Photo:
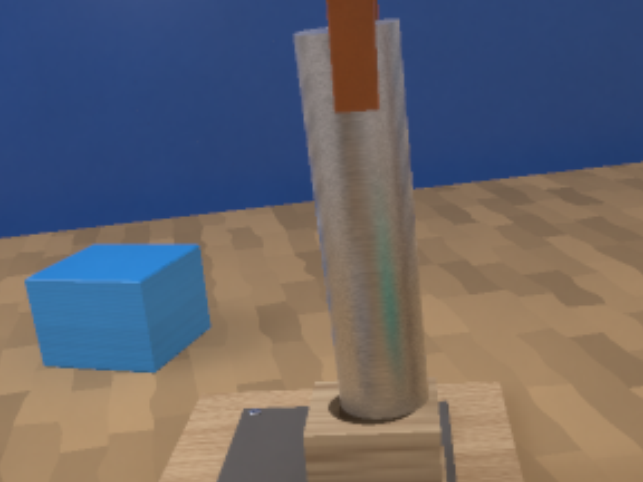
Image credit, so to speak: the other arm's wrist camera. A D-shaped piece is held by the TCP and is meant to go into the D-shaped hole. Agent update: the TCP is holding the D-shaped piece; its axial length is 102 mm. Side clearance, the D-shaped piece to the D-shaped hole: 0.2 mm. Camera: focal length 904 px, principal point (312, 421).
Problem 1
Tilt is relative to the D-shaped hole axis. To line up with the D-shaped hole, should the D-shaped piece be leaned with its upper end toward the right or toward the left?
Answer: Its upper end should be leaned toward the right.
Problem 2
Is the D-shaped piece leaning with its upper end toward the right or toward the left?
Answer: Its upper end is leaning toward the left.
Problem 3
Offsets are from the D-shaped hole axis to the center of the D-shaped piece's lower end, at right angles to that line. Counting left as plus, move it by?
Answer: 3.4 mm
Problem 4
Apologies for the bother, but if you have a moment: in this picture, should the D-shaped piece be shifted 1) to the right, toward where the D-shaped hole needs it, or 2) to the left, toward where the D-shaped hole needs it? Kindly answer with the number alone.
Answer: 2
